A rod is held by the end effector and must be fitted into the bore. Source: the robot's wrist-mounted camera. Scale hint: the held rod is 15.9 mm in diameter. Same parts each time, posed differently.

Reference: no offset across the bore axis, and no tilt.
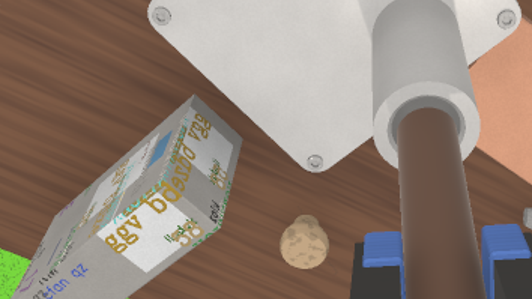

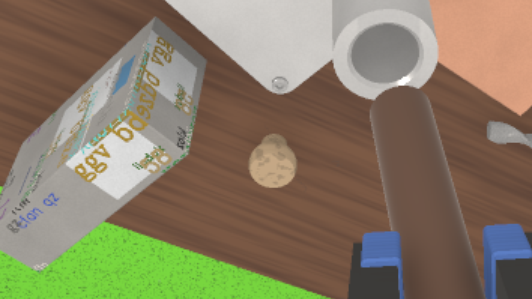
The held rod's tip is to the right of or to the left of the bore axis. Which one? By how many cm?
0.22 cm right
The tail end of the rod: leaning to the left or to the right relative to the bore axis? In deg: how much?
4° right
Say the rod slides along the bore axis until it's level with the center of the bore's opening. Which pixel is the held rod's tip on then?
(395, 72)
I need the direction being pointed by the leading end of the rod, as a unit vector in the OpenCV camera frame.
[-0.07, -0.70, 0.71]

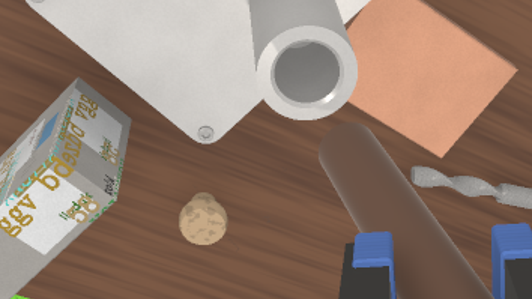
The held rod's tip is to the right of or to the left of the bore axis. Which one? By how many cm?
0.52 cm right
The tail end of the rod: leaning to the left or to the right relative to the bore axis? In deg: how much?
10° right
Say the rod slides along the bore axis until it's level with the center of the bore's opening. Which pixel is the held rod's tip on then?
(334, 109)
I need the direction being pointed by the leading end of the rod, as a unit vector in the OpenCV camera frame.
[-0.27, -0.54, 0.79]

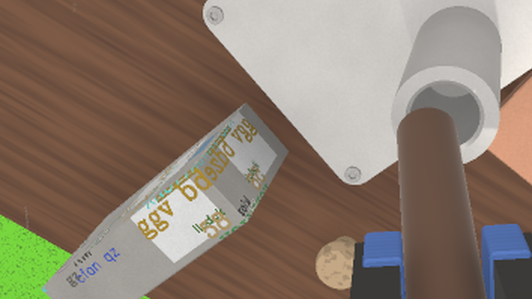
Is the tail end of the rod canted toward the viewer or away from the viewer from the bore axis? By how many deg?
6° away
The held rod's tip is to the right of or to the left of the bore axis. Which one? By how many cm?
0.40 cm left
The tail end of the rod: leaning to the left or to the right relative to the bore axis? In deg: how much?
10° right
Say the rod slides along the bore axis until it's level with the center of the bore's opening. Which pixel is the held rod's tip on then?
(426, 128)
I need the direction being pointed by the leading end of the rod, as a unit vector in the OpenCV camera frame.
[0.05, -0.61, 0.79]

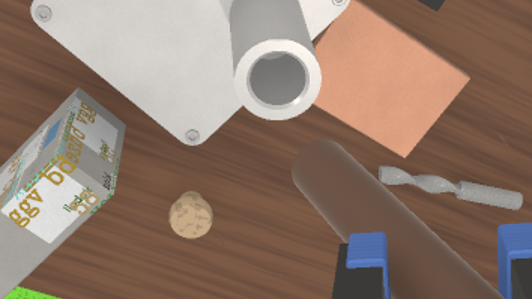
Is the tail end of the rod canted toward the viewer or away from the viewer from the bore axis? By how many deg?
2° toward
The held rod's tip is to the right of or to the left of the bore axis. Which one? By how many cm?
0.59 cm right
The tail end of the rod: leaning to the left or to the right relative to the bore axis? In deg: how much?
16° right
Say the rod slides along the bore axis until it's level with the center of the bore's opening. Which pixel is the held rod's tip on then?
(295, 78)
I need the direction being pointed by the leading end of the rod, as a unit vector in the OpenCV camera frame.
[-0.38, -0.46, 0.80]

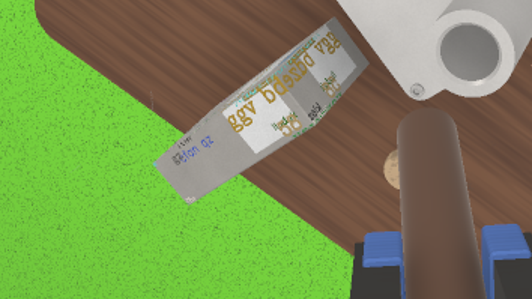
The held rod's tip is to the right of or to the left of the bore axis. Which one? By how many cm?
0.14 cm right
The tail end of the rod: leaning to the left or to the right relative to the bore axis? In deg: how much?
21° right
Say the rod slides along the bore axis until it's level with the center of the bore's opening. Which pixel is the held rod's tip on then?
(472, 60)
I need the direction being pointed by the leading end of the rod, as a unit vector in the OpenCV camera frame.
[0.05, -0.61, 0.79]

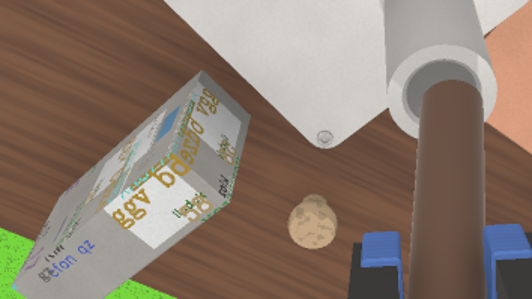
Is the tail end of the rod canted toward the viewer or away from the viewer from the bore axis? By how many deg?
8° away
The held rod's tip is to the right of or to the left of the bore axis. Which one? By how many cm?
0.23 cm right
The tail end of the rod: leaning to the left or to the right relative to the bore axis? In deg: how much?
7° left
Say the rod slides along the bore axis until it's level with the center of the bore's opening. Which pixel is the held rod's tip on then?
(450, 94)
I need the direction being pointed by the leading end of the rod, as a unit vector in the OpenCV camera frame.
[0.13, -0.72, 0.68]

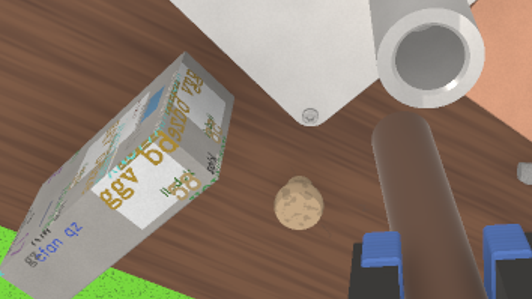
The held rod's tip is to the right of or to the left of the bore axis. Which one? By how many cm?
1.16 cm left
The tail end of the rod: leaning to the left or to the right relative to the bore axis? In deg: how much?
3° right
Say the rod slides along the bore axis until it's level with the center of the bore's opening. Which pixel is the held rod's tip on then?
(397, 116)
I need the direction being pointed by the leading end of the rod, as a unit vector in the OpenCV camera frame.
[-0.05, -0.60, 0.80]
